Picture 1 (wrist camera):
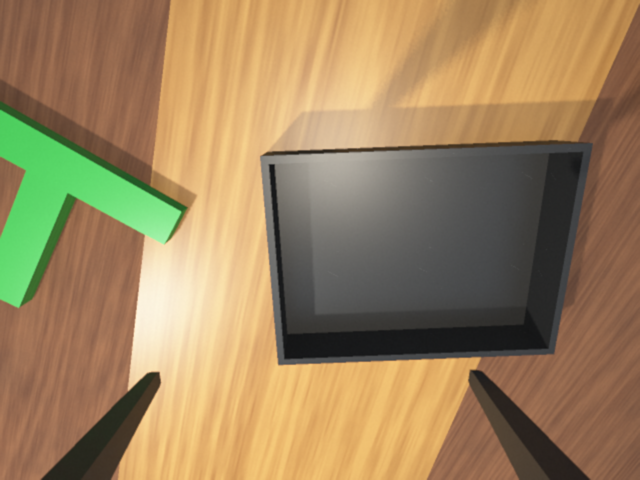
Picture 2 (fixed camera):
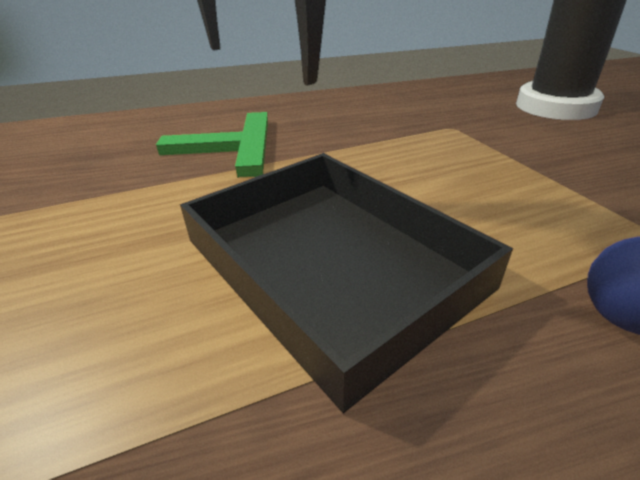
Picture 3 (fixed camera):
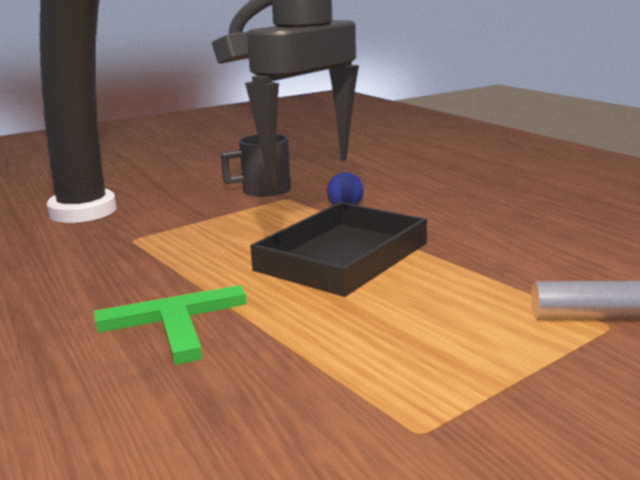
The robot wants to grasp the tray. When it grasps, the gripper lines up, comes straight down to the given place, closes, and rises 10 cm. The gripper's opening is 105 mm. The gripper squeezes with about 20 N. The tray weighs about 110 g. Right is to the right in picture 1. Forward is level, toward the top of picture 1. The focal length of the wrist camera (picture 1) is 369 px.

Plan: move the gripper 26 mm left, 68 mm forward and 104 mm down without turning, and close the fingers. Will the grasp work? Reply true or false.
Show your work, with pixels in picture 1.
Open fingertips: (171, 148) and (362, 149)
Their height above the table: 8 mm
Way in: a finger hits the tray at (367, 152).
Answer: false
